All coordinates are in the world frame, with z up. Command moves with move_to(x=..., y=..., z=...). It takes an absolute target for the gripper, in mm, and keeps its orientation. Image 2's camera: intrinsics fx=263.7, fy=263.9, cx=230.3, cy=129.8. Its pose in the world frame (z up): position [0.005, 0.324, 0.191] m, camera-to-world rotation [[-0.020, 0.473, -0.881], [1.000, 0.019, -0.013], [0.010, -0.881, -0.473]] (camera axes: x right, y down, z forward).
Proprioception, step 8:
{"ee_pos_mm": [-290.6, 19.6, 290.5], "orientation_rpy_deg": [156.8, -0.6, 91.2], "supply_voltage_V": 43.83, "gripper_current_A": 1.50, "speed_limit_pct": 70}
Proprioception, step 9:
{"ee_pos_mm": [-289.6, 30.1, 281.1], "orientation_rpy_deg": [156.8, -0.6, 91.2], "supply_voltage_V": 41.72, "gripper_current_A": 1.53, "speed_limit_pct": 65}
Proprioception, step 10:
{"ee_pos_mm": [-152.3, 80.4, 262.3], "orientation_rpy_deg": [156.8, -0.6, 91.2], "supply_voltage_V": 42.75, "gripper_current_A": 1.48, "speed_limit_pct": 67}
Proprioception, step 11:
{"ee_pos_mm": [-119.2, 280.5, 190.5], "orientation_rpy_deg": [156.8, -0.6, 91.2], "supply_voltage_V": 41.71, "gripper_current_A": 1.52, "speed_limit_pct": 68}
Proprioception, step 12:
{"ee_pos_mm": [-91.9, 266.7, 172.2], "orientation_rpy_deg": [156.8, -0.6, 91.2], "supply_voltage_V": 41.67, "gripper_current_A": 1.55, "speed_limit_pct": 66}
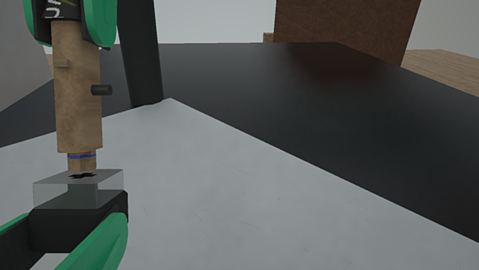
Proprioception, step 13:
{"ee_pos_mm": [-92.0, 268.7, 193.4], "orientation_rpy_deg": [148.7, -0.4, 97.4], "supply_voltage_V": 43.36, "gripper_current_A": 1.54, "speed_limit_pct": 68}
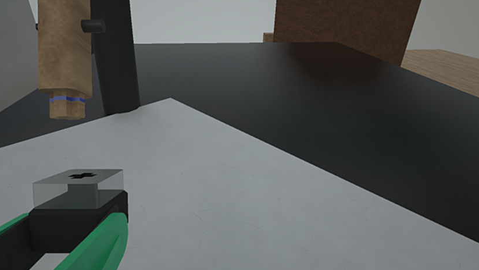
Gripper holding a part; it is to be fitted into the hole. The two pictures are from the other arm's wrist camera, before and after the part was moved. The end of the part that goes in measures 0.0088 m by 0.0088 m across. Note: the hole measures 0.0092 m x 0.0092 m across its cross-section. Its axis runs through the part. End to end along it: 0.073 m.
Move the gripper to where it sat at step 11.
move_to(x=-119.2, y=280.5, z=190.5)
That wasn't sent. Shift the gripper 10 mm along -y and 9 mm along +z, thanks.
move_to(x=-92.0, y=258.7, z=202.4)
